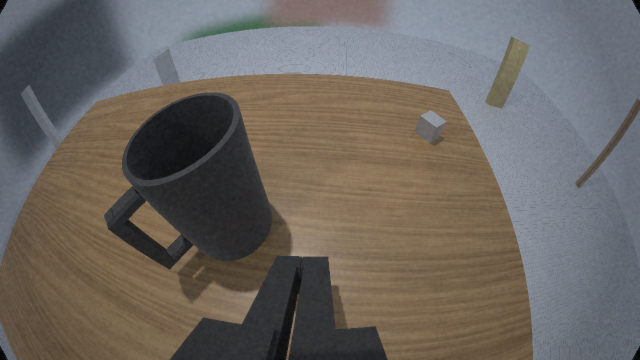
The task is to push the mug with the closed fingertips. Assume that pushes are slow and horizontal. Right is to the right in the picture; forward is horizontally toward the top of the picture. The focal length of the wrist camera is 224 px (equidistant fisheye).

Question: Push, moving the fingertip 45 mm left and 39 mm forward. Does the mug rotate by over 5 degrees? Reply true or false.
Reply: true
